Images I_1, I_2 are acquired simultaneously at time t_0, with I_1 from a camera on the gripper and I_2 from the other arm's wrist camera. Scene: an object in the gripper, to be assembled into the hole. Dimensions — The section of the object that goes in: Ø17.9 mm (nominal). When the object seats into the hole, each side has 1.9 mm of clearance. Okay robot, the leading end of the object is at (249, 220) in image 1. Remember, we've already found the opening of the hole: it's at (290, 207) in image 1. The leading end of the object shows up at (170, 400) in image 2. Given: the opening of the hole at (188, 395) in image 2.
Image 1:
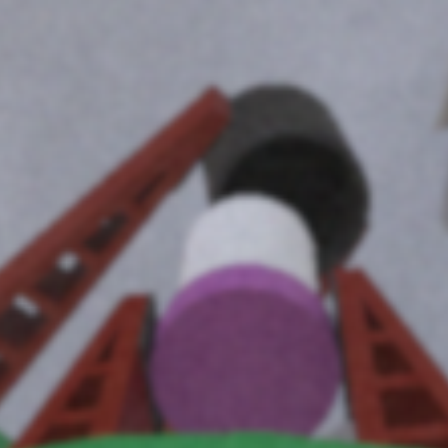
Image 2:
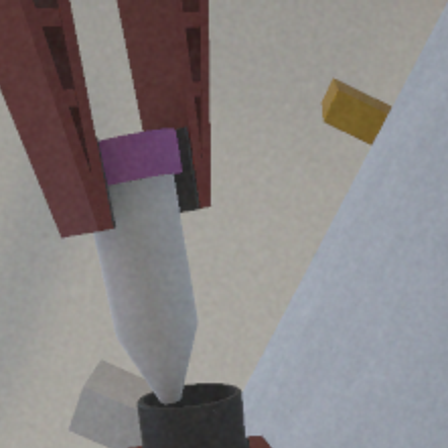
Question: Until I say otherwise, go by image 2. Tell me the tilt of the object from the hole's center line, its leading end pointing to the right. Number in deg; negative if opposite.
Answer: 4.0
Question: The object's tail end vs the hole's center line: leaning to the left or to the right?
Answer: Left
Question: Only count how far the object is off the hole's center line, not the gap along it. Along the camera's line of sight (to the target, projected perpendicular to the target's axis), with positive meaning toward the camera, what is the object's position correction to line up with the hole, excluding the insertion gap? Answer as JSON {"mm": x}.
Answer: {"mm": -4.9}
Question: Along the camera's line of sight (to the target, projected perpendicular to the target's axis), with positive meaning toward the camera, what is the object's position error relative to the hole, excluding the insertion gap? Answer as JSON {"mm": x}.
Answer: {"mm": 4.9}
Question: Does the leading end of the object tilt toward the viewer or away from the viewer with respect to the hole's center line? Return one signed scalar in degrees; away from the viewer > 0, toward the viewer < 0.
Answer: 3.3
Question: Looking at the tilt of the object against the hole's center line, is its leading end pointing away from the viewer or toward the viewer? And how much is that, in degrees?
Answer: 3.3 degrees away
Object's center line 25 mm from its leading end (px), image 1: (248, 283)
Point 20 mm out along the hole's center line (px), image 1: (307, 254)
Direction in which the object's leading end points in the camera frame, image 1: [0.04, -0.41, 0.91]
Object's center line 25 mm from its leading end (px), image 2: (148, 286)
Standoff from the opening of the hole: 0.4 mm
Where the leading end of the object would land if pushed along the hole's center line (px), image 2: (171, 402)
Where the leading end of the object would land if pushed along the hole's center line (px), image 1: (249, 219)
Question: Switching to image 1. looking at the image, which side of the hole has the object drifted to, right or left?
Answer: left
